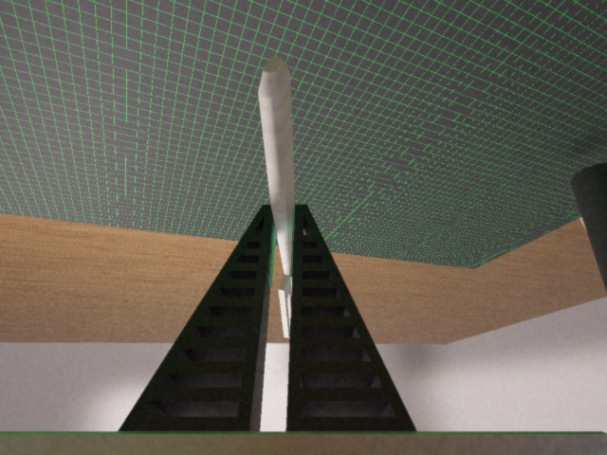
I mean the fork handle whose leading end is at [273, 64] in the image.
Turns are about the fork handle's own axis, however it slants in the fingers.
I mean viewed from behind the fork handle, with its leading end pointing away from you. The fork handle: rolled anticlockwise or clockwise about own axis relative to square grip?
anticlockwise

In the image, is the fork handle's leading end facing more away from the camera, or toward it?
toward
